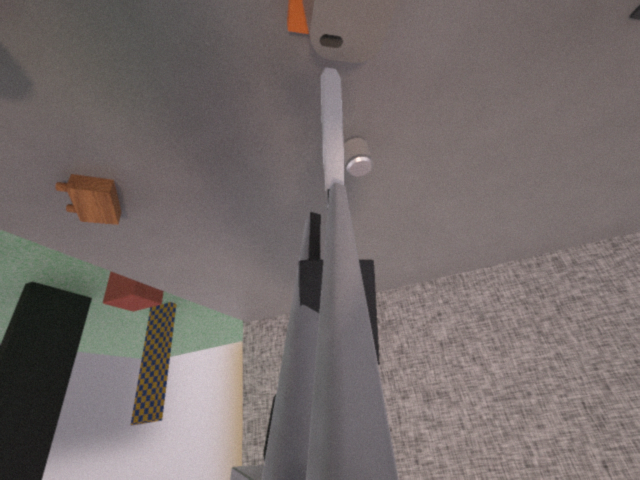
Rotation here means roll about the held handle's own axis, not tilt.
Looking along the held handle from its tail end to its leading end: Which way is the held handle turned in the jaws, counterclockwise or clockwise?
Counterclockwise
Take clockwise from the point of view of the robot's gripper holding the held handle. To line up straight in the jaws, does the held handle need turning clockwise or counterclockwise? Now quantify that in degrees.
Clockwise, 12.4°
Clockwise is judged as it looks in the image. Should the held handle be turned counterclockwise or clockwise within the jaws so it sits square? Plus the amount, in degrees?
Clockwise, 12.4°
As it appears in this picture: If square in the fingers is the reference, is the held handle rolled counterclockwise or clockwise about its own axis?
Counterclockwise
